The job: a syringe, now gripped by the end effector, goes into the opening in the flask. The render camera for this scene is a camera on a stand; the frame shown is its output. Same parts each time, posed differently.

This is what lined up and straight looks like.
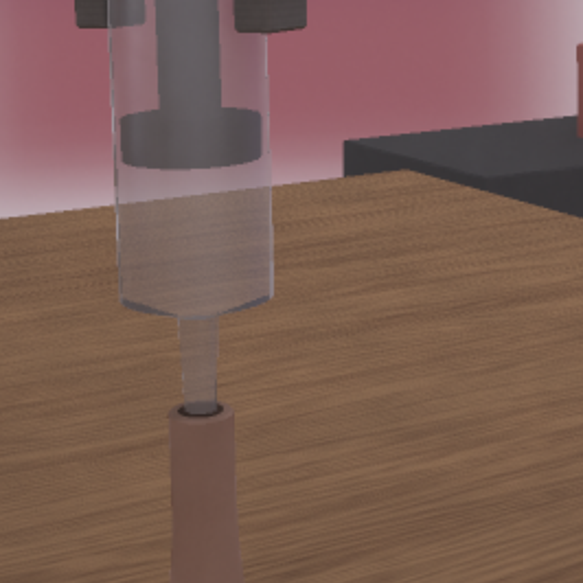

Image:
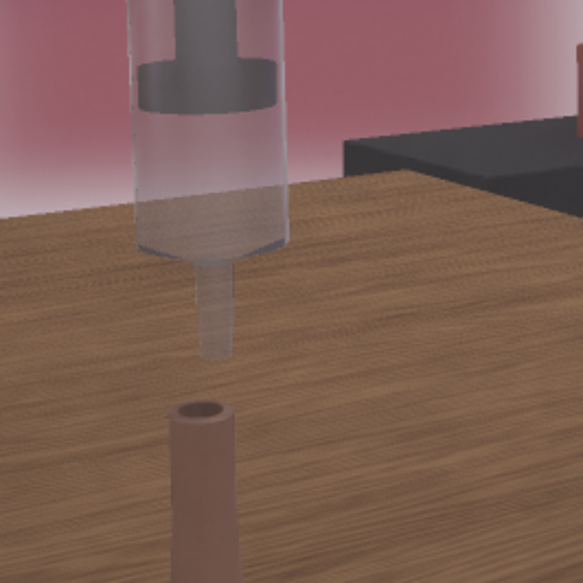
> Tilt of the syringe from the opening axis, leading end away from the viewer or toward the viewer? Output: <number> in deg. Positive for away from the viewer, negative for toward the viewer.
0.1
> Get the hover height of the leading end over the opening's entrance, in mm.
7.3

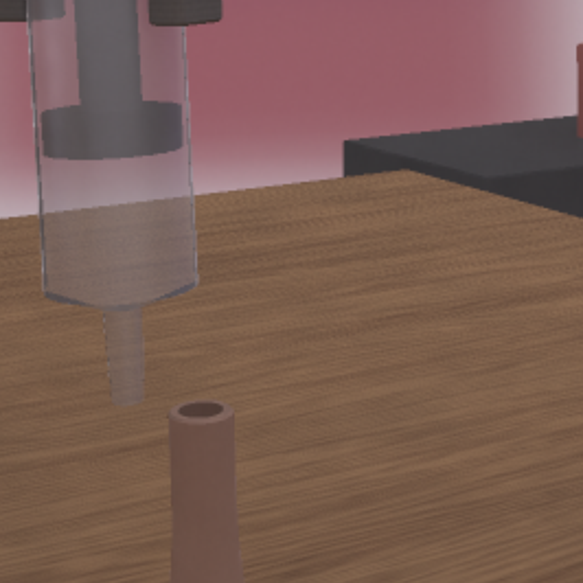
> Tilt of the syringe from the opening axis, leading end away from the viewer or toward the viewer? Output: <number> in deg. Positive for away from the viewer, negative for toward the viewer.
-1.6
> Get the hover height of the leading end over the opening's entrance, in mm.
1.3
